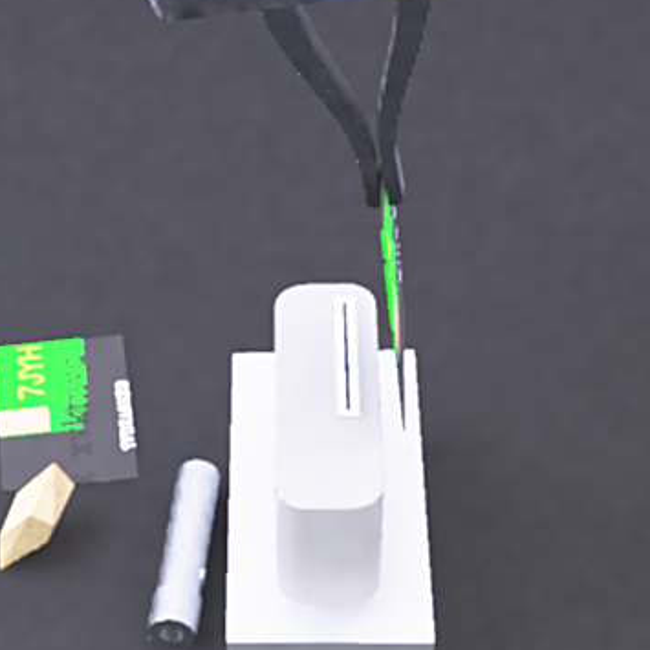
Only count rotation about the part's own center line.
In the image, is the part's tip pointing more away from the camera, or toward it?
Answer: Away
